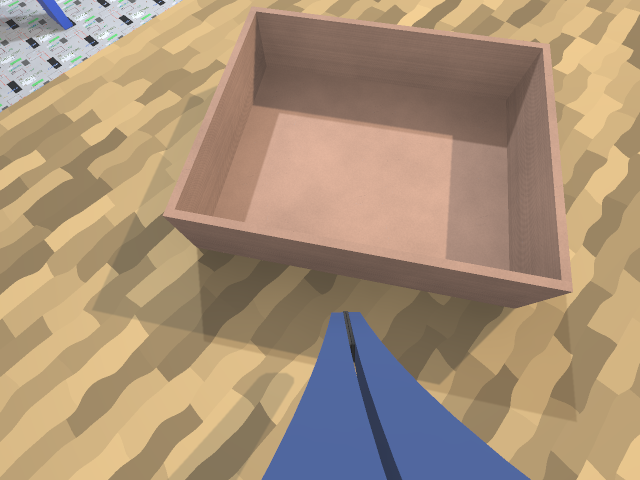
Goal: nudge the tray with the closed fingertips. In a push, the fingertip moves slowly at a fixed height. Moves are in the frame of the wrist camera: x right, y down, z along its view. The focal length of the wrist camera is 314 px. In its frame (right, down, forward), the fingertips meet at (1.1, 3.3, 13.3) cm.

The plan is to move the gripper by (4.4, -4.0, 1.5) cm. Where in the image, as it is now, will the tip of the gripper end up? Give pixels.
(436, 226)

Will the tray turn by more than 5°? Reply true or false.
true

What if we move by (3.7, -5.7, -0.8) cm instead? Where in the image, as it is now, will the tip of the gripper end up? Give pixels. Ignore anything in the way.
(439, 179)

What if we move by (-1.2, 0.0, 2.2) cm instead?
(318, 306)
